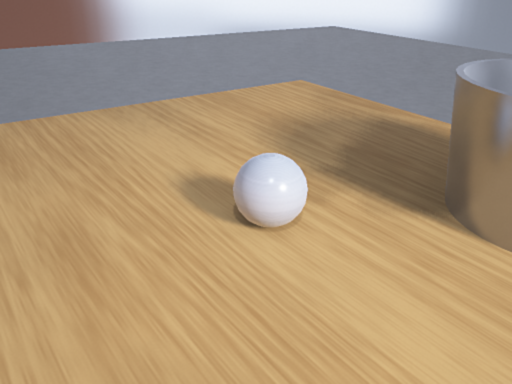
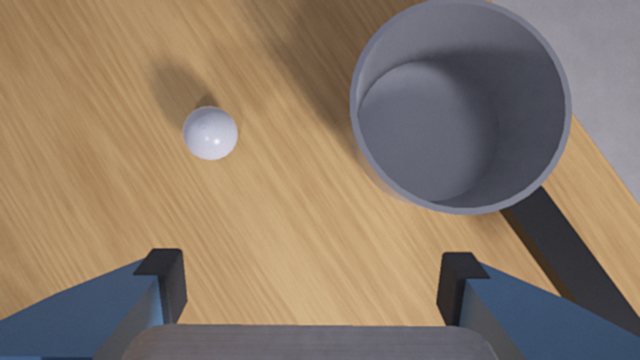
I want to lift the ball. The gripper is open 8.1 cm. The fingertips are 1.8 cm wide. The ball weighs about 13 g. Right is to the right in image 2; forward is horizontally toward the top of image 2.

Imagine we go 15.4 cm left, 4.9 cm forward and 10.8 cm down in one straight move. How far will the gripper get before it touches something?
All the way
